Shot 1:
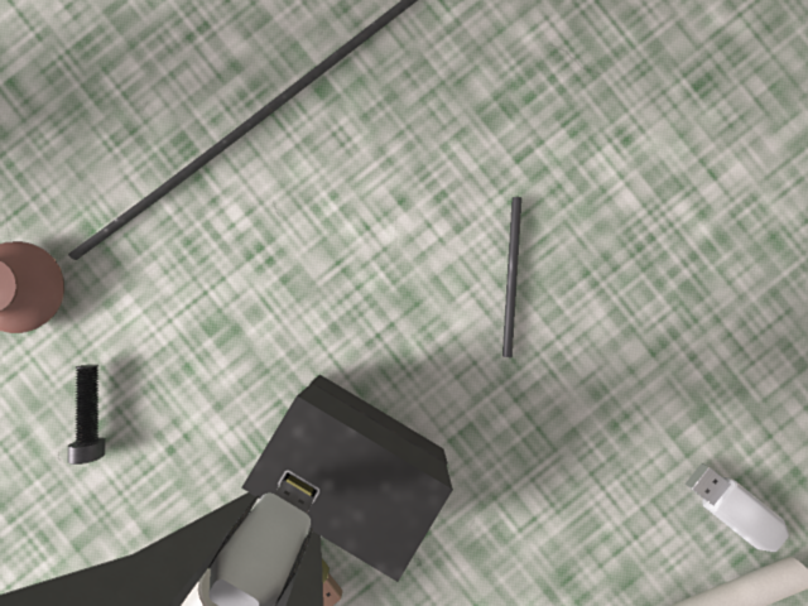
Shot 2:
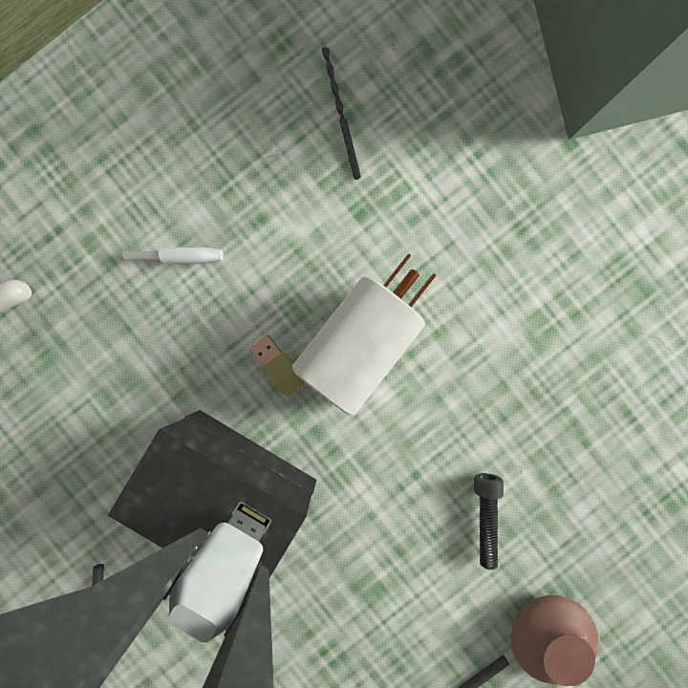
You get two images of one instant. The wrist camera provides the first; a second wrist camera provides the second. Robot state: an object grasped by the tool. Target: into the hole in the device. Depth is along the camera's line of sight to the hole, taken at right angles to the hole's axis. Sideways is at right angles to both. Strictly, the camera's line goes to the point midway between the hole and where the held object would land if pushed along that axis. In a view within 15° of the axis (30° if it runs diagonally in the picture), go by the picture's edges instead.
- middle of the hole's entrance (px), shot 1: (299, 487)
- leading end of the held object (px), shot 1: (295, 494)
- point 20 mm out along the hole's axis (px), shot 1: (279, 521)
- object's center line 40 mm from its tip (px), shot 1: (242, 585)
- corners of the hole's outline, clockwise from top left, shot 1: (287, 471), (318, 490), (310, 503), (279, 484)
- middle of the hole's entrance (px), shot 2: (251, 517)
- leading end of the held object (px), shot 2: (248, 523)
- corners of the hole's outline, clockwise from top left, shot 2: (240, 502), (270, 520), (263, 532), (233, 514)
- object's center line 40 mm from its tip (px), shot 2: (200, 609)
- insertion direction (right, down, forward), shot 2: [0.00, -0.01, 1.00]
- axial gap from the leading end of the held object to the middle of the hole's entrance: 4.4 mm
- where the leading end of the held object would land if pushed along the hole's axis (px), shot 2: (251, 517)
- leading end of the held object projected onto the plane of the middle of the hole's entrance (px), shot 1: (299, 487)
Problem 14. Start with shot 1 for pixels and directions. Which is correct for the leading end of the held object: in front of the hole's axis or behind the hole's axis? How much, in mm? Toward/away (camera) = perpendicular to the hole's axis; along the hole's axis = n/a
behind, 0.1 mm
